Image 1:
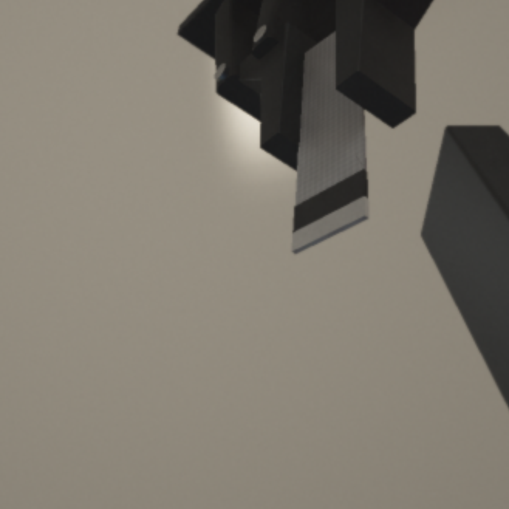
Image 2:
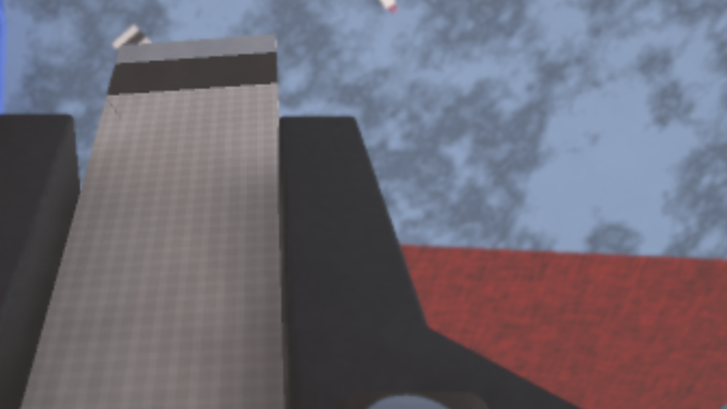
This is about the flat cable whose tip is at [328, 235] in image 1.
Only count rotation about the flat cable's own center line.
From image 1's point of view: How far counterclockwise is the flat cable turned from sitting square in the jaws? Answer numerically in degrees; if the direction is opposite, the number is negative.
-5.1

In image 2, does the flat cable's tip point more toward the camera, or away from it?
away

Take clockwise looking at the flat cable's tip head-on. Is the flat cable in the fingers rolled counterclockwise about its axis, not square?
no

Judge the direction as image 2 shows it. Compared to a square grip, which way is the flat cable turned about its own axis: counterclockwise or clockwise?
counterclockwise
